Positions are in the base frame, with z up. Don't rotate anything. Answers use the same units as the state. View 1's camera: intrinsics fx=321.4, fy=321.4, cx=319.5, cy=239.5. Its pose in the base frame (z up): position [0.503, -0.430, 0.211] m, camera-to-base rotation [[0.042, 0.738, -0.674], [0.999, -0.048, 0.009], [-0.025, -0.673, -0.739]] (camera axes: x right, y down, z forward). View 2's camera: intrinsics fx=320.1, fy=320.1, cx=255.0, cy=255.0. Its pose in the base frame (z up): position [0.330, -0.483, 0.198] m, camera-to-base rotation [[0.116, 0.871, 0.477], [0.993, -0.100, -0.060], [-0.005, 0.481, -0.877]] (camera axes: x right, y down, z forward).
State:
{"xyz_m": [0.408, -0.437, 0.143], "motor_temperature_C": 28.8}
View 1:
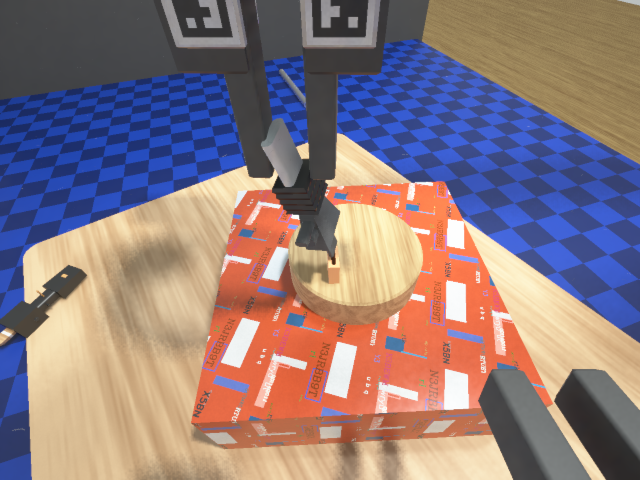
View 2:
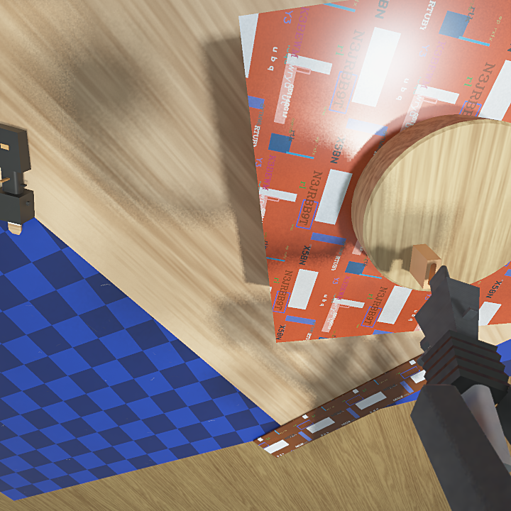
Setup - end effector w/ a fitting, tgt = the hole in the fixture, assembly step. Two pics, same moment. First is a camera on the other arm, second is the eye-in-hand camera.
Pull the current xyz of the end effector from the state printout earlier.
[0.408, -0.437, 0.143]

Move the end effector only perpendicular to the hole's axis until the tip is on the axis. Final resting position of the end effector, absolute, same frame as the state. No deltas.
[0.410, -0.437, 0.143]

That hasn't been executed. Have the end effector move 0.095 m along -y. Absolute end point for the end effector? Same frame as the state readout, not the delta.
[0.408, -0.532, 0.143]
